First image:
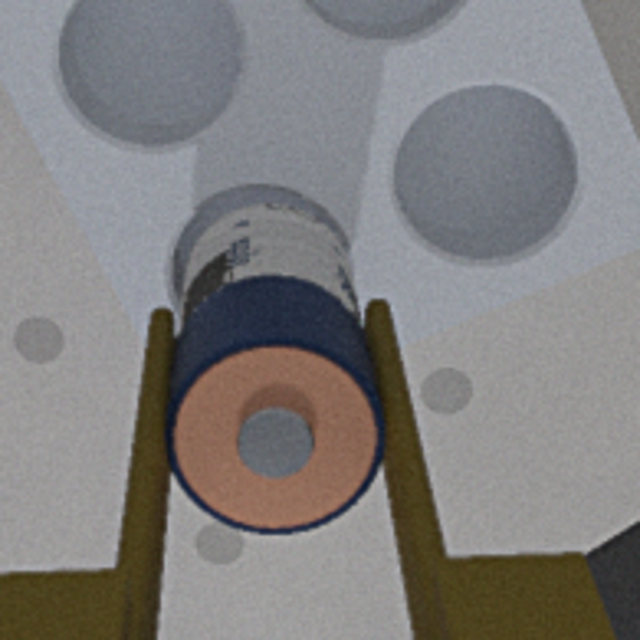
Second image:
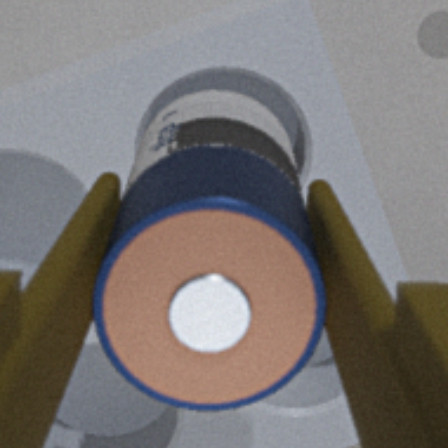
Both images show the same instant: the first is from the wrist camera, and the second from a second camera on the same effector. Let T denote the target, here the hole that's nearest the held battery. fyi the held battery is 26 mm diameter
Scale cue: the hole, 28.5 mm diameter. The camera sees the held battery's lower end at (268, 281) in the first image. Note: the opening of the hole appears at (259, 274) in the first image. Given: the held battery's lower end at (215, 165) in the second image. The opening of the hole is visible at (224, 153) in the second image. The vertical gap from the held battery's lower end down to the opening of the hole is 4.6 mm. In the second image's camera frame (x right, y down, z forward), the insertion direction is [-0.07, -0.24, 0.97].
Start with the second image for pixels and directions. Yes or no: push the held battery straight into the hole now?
No. Move the held battery 1.6 mm right. Then slide it straight in.

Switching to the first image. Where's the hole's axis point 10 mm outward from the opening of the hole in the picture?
(257, 298)

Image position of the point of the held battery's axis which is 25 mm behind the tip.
(271, 349)

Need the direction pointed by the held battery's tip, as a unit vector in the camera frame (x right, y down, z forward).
[0.01, -0.27, 0.96]

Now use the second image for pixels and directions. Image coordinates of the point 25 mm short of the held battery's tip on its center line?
(213, 222)

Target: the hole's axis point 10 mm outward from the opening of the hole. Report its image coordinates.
(226, 172)

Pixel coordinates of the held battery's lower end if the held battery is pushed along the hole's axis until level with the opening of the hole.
(215, 156)

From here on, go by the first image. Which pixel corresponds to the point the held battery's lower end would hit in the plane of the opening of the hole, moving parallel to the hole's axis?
(268, 271)

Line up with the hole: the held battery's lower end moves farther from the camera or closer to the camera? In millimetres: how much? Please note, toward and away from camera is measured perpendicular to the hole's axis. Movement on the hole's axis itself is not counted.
0.7 mm farther
